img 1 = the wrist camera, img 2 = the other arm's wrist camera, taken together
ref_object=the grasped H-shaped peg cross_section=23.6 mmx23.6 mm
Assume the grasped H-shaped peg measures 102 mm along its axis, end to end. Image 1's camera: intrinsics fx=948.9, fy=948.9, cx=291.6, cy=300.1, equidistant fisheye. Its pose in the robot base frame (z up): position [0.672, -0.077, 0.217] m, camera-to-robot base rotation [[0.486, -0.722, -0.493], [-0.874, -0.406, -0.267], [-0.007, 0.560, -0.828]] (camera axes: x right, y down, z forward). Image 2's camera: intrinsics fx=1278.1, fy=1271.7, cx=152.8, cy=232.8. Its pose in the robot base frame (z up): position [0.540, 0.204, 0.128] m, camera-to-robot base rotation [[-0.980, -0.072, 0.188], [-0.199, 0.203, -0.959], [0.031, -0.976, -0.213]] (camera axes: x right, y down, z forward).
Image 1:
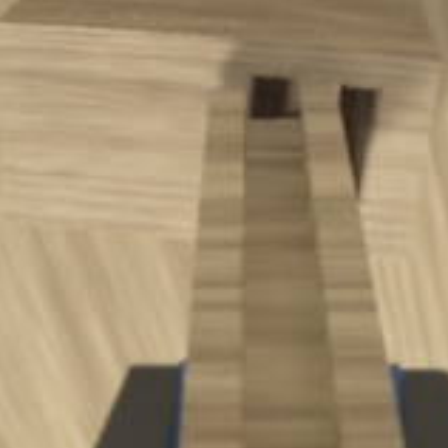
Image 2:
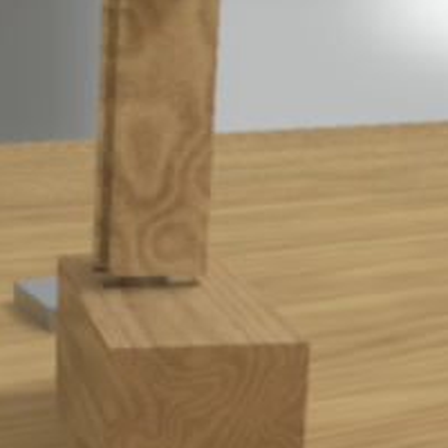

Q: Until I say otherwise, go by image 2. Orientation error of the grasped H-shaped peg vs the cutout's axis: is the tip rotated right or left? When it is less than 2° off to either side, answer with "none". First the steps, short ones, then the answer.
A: Tip at [147, 266]
50 mm back along its center line: [156, 72]
If it were straight, that would be at [153, 72]
The difference has a component of 2.6 px right
At about 3.99 px/mm, that's 2.6 / 3.99 = 0.7 mm
Its tail end leans asin(0.7 / 50) = 1° that way, so its tip points left
Answer: none
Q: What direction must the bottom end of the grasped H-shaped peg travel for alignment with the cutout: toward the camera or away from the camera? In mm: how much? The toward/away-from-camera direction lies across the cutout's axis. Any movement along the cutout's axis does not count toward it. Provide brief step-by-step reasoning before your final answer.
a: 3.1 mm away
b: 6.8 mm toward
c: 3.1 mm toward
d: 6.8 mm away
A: Image 2: tip at [147, 266], cutout at [143, 274]
Image 1: tip at [272, 144], cutout at [307, 140]
Let g be the gap along the axis, d the offset away from image 2's camera, and s the offset to the right in image 2
s ≈ 1.2 mm
In image 2 it looks 2.1 mm out along the axis: 0.97 g + 0.25 d = 2.1
In image 1 it looks -6.9 mm across the axis (right is positive): 0.95 d - 0.33 s = -6.9
Solving: g = 3.9 mm, d = -6.8 mm
Answer: d
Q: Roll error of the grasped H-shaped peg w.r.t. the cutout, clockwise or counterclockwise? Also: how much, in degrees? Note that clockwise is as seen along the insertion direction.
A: Counterclockwise, 5°
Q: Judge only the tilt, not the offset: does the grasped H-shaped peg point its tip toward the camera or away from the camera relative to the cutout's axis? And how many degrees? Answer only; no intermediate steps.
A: Toward, 3°
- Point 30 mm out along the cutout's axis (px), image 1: [309, 213]
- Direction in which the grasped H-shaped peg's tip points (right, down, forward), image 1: [-0.04, -0.58, 0.81]
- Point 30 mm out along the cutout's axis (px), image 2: [146, 162]
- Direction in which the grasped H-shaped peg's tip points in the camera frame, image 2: [-0.04, 0.99, 0.16]
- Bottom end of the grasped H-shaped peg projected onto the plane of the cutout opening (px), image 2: [147, 281]
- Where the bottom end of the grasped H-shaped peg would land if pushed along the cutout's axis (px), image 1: [272, 135]
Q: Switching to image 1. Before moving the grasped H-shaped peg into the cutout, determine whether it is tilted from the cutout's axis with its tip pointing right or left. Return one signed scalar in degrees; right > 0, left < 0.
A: -3
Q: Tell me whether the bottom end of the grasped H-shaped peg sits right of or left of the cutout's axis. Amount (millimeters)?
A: Left, 6.9 mm
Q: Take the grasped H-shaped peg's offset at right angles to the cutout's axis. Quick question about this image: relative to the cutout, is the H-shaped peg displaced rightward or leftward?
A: It's displaced leftward.
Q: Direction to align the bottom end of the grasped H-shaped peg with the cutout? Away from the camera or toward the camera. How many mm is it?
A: Away, 0.8 mm
